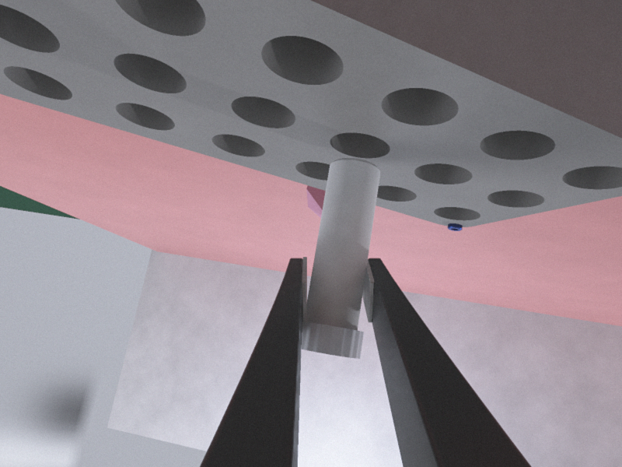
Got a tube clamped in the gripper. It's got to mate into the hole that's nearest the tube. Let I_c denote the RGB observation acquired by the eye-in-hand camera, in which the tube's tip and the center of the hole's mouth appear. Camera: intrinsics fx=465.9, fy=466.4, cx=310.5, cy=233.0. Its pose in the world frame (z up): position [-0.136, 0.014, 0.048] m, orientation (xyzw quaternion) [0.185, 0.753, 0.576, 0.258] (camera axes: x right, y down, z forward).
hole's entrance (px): [359, 146]
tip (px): [355, 166]
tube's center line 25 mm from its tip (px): [343, 241]
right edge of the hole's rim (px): [389, 150]
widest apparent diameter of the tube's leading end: 46 px
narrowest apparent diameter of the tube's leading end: 16 px
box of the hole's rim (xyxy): [329, 132, 389, 158]
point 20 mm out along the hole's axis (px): [349, 205]
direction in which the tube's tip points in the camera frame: [0.17, -0.97, 0.20]
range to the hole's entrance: 15.2 cm
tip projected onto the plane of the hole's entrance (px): [358, 150]

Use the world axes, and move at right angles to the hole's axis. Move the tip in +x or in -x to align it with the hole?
-x

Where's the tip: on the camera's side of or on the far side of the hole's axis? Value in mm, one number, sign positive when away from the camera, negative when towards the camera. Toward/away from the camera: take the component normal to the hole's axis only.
3.5

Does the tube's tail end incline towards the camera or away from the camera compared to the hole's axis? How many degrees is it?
0.4° away

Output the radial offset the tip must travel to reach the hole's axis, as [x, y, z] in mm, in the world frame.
[-2.2, -2.7, 0.0]

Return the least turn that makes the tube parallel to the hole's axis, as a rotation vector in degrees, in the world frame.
[1, 0, 0]
